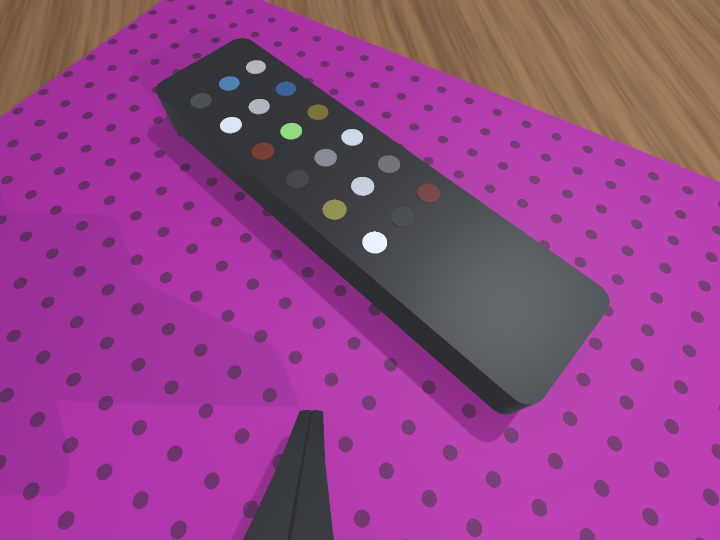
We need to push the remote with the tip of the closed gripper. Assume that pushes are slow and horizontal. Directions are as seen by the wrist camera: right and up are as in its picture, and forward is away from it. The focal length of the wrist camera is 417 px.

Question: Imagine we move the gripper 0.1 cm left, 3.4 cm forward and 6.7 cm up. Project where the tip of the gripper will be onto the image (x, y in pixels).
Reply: [320, 178]

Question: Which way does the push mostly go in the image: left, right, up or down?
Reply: up

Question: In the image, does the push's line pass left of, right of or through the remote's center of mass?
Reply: Left of it

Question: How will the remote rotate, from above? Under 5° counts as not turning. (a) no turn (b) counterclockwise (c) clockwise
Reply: c
